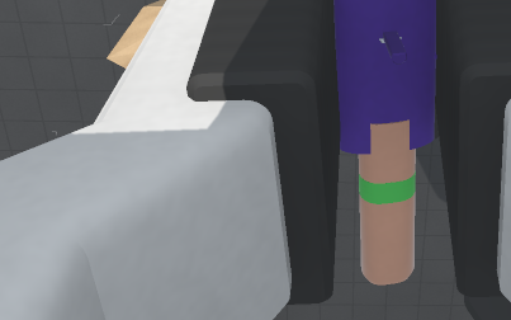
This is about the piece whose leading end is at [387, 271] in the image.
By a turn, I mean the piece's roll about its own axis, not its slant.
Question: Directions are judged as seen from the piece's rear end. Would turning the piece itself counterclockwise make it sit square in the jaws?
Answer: No
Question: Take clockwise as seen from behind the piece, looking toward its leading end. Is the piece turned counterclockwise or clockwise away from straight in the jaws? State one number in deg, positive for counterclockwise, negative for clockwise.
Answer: +9.6
